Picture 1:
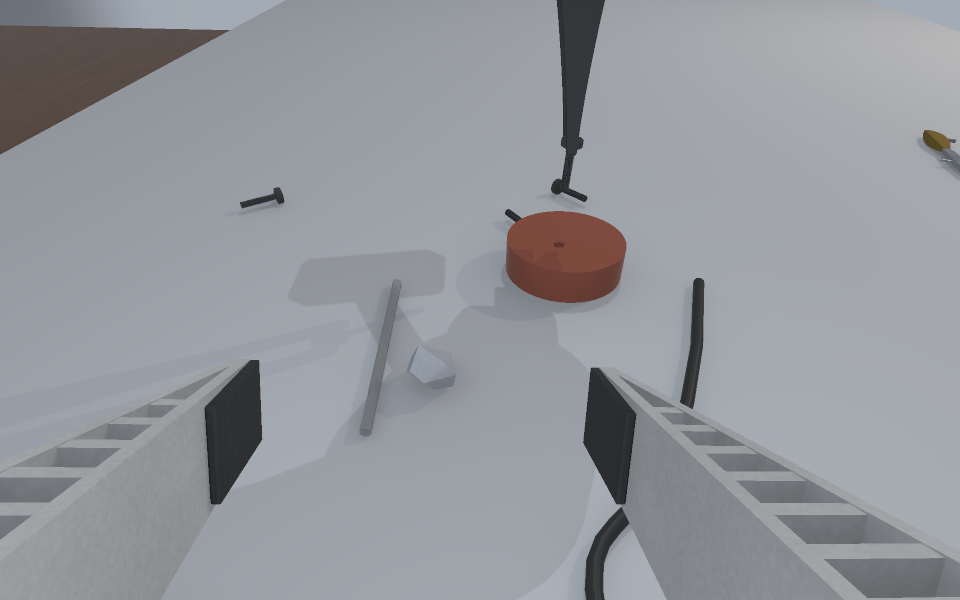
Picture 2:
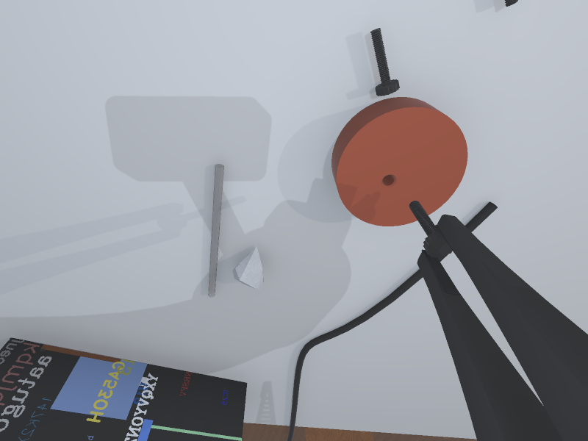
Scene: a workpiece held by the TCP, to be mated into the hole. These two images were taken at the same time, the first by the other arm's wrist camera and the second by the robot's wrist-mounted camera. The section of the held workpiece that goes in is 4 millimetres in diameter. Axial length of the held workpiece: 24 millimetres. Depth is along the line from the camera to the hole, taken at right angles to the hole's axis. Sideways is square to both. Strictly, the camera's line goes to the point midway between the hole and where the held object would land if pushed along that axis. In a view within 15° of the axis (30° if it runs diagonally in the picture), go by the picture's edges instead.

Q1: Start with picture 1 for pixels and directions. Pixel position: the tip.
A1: (564, 188)

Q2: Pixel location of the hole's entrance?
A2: (558, 243)

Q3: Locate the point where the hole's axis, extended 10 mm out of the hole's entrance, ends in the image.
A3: (561, 225)

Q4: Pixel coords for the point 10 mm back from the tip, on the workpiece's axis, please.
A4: (567, 168)

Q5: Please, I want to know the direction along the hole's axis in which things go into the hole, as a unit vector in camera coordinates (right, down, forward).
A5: [-0.01, 0.80, 0.60]

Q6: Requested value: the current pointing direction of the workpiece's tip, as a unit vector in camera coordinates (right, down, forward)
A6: [-0.05, 0.77, 0.64]

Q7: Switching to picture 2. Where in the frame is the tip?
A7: (414, 204)

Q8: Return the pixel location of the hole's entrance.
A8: (388, 181)

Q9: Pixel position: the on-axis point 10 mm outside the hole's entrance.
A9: (395, 191)

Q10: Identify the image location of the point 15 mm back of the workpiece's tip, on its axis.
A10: (430, 229)

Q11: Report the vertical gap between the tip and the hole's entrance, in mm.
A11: 27 mm

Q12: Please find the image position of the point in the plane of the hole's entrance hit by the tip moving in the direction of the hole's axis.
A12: (392, 173)

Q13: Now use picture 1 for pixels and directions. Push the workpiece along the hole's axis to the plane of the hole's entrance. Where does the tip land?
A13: (558, 239)

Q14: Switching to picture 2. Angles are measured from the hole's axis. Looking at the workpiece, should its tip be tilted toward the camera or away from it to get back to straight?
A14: away

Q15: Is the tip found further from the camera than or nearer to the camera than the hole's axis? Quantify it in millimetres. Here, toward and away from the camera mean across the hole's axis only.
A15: nearer, 2 mm

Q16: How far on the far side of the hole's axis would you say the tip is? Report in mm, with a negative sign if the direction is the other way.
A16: -2
